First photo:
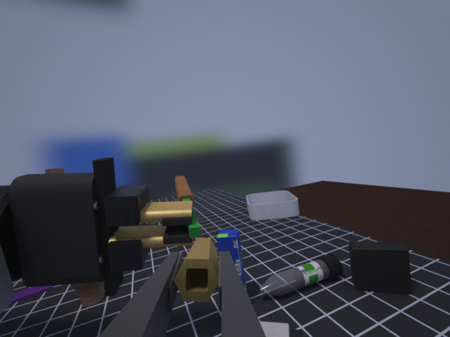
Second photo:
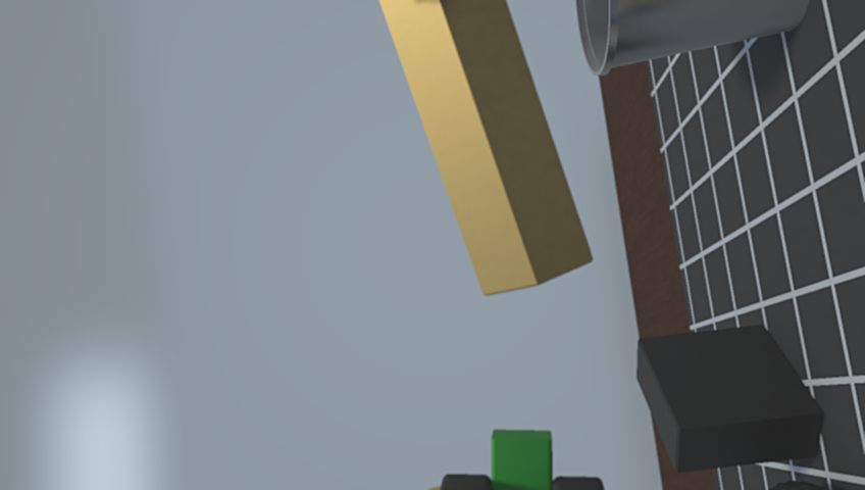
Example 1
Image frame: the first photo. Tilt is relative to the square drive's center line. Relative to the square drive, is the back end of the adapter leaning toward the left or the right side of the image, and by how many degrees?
Toward the left side, 6 degrees

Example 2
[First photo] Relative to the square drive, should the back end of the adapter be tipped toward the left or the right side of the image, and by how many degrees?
Toward the right side, 6 degrees

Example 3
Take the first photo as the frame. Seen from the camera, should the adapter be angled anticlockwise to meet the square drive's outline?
Yes

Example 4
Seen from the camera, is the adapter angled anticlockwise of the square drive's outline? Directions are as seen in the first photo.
No

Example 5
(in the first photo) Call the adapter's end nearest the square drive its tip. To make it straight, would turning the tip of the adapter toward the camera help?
Yes

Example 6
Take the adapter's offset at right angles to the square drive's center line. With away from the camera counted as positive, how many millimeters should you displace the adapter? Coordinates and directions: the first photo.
-2.5 mm

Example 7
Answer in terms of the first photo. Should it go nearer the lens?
Yes

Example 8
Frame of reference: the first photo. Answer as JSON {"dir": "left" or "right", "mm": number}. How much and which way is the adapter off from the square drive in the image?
{"dir": "right", "mm": 1.7}
